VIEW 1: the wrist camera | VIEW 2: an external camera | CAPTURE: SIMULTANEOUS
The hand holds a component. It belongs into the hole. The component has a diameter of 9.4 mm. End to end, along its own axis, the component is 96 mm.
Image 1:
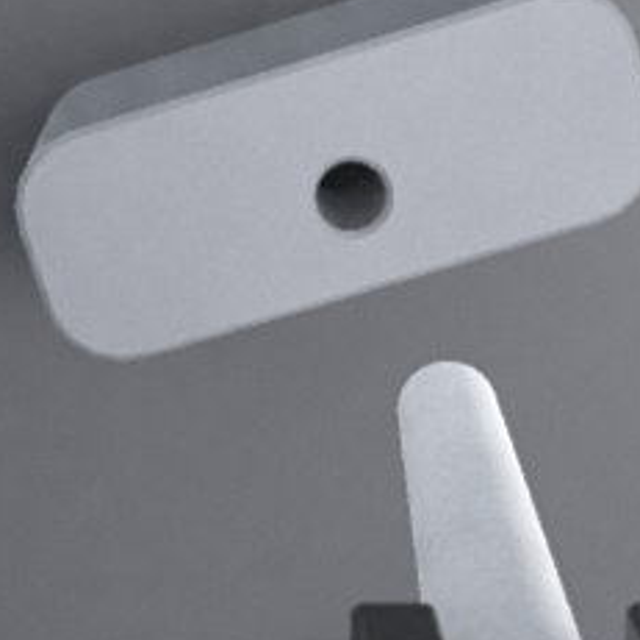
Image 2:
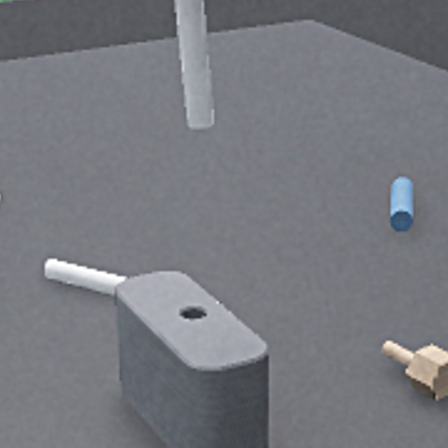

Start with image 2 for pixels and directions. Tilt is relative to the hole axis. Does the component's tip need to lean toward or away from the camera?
It needs to lean toward the camera.

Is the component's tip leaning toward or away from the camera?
It's leaning away from the camera.

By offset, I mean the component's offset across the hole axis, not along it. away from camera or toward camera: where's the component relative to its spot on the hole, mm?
away from camera, 4.3 mm

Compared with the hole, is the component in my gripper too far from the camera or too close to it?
It's too far from the camera.

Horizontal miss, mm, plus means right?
4.6 mm

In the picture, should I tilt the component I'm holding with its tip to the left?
Yes

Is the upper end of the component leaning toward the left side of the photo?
Yes

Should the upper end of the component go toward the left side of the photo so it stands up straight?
No
